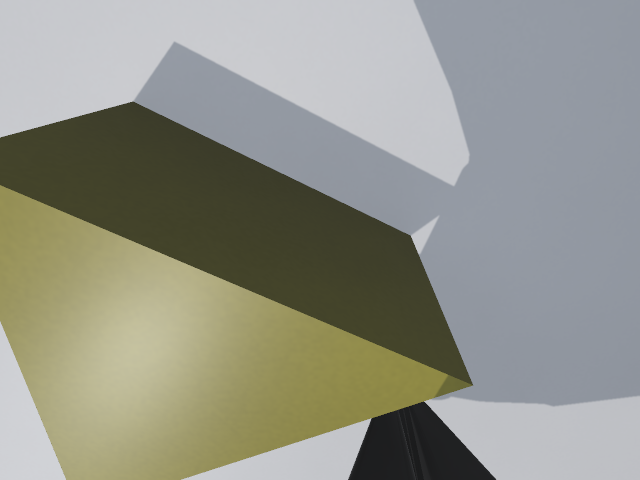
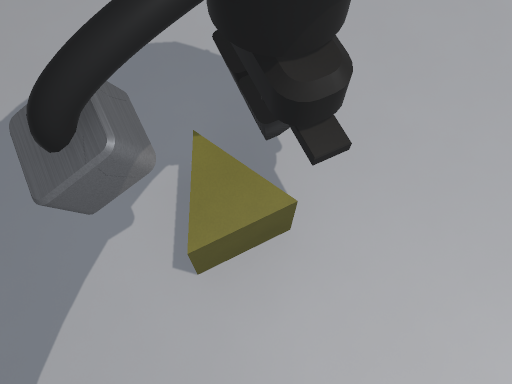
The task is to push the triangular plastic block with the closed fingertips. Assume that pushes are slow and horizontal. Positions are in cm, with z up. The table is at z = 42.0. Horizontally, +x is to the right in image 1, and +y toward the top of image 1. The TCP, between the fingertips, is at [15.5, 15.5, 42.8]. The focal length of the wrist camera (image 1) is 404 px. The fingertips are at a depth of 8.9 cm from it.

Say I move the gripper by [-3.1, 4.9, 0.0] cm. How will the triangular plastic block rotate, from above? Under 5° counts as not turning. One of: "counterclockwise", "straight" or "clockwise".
counterclockwise
